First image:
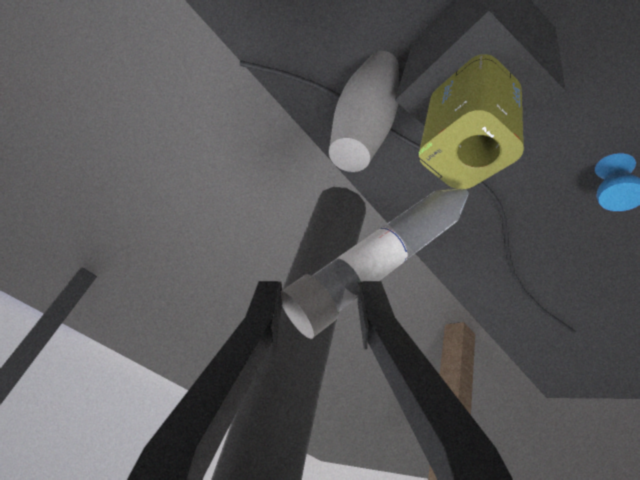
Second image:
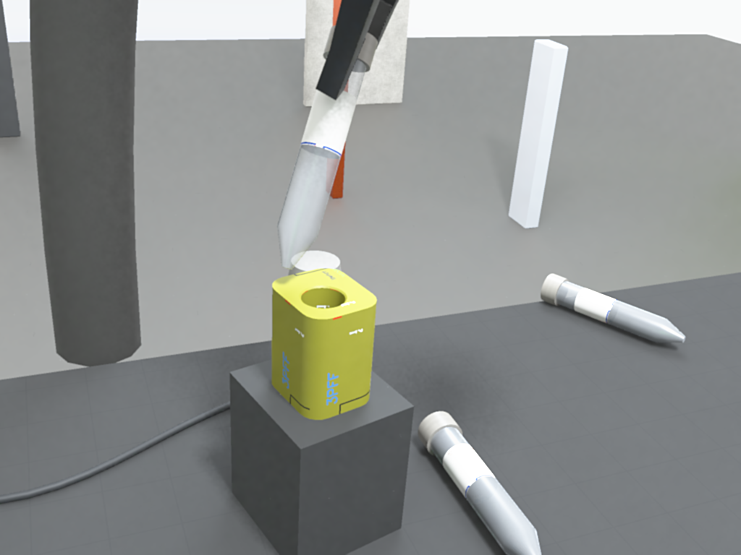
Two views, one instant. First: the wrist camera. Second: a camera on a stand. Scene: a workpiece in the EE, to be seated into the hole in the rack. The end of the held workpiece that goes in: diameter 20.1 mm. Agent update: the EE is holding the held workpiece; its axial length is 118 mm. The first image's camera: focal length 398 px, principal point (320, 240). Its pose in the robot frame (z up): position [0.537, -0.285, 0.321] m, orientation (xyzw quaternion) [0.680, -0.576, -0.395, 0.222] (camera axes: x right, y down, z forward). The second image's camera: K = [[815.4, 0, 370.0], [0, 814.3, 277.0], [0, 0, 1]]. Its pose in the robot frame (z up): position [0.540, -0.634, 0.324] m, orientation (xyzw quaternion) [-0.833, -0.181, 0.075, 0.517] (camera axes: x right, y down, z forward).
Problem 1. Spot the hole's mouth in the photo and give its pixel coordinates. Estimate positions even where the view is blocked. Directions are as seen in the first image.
(478, 152)

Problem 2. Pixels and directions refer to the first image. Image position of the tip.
(464, 192)

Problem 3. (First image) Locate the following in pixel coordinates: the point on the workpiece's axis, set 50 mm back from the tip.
(403, 236)

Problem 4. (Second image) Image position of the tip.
(286, 268)

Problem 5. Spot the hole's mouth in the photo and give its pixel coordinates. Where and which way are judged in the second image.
(323, 296)

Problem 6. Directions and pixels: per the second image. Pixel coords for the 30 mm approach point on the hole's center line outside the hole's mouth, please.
(325, 239)

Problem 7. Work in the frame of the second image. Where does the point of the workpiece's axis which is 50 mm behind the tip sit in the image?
(315, 168)

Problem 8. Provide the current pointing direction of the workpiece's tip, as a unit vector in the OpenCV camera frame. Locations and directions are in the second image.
[-0.27, 0.96, -0.08]

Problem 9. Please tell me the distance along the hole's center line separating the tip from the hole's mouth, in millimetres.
10.2 mm

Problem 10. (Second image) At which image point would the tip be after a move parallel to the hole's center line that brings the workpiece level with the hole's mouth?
(286, 286)

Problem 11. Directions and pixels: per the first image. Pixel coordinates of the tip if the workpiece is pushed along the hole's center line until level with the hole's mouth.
(465, 179)

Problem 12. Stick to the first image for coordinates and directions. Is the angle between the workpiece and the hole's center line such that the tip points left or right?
Right

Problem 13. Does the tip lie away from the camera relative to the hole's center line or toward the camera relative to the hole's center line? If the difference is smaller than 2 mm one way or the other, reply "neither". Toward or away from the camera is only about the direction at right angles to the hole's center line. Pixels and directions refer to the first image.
Away

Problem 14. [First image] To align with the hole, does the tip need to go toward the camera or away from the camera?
Toward

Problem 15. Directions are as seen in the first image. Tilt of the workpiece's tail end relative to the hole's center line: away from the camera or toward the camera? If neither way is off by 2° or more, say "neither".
Toward

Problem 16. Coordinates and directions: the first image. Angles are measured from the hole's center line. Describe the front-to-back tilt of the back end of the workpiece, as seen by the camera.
Leaning toward the camera

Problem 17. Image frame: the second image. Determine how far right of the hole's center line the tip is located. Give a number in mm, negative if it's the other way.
-17.8
